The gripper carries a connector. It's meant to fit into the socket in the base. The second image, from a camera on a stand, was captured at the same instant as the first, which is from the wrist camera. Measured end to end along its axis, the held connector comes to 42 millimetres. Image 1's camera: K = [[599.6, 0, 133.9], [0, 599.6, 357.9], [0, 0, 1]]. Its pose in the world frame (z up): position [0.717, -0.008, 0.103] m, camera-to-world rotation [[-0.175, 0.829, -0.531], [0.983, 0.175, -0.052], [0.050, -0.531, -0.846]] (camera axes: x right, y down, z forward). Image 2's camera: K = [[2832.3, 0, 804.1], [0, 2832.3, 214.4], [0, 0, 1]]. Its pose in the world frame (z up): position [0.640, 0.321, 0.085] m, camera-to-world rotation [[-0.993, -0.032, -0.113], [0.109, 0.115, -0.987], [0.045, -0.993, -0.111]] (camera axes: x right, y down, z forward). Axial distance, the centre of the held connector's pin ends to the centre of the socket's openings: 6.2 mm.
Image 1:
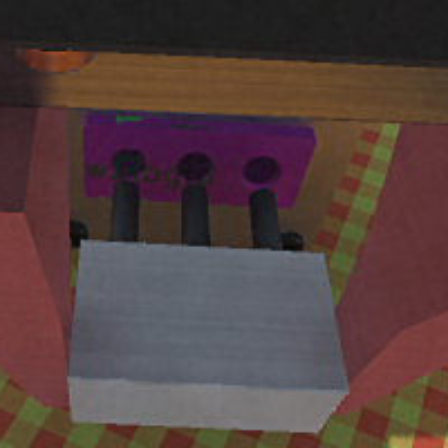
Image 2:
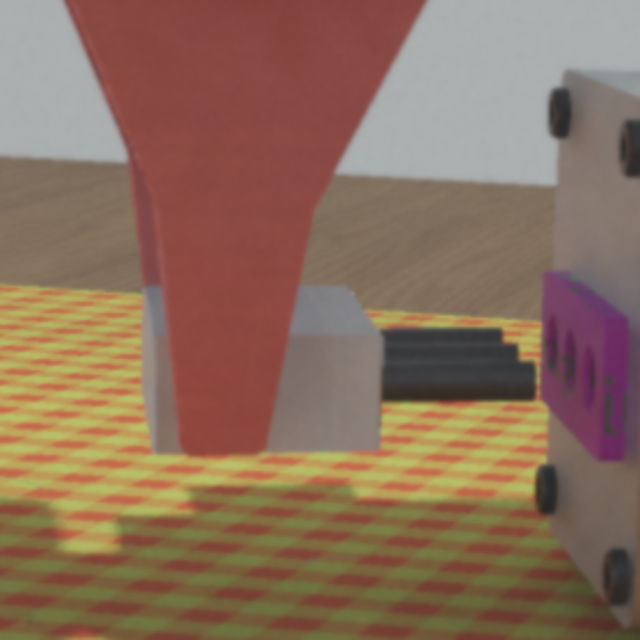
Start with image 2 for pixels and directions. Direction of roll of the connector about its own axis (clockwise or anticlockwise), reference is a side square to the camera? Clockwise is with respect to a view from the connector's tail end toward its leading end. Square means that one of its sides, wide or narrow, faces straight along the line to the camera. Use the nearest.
Clockwise
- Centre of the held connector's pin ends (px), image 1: [194, 194]
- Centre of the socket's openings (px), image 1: [194, 169]
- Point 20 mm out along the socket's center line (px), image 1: [198, 252]
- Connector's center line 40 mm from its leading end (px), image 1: [201, 394]
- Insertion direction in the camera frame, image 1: [0.03, -0.85, 0.53]
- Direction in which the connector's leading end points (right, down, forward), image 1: [0.03, -0.85, 0.52]
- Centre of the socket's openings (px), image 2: [569, 361]
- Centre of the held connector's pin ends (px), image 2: [517, 363]
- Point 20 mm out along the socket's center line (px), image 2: [399, 361]
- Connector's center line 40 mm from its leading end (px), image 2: [167, 366]
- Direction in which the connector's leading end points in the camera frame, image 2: [0.97, 0.00, 0.26]
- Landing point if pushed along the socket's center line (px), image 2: [569, 363]
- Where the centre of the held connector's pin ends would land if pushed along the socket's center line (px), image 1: [193, 170]
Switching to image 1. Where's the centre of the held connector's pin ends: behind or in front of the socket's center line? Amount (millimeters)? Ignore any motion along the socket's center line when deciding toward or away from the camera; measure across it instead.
Behind, 0.2 mm
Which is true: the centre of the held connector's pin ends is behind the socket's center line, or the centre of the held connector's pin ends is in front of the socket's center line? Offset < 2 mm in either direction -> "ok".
ok
